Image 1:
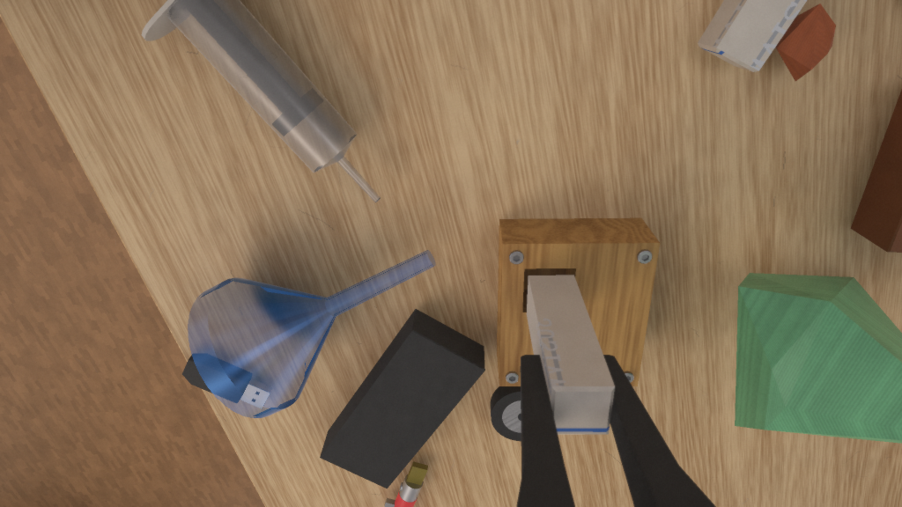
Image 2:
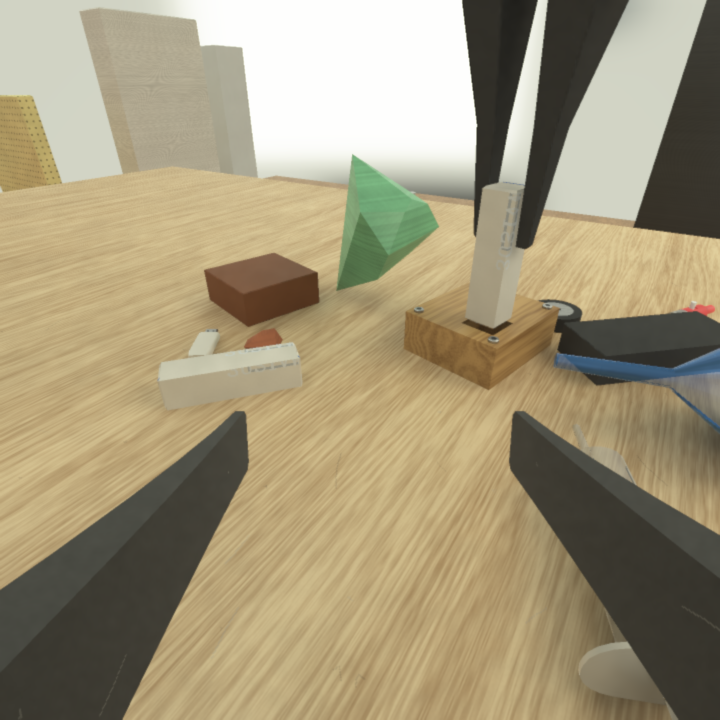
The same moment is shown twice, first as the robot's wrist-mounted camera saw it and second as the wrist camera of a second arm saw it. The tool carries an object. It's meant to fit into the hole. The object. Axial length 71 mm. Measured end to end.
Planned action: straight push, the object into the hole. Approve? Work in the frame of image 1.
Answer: Yes. It's lined up and straight, so slide it straight in.
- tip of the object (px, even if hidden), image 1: (549, 293)
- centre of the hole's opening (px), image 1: (548, 291)
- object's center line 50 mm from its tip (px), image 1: (569, 369)
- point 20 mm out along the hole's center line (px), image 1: (555, 317)
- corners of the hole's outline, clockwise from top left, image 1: (524, 268), (576, 268), (572, 312), (522, 312)
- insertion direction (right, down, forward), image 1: [0.02, -0.44, 0.90]
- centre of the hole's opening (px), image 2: (487, 323)
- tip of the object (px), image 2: (487, 319)
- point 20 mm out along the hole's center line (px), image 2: (492, 289)
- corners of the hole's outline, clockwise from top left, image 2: (461, 322), (481, 311), (513, 323), (493, 335)
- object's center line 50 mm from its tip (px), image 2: (502, 229)
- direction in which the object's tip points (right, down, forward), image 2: [0.00, 0.85, 0.53]
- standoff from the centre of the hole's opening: 2.3 mm
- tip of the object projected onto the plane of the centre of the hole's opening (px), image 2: (487, 323)
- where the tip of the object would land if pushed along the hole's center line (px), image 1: (548, 291)
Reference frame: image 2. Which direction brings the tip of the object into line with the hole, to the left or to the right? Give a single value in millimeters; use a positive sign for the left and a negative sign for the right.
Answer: 0.0
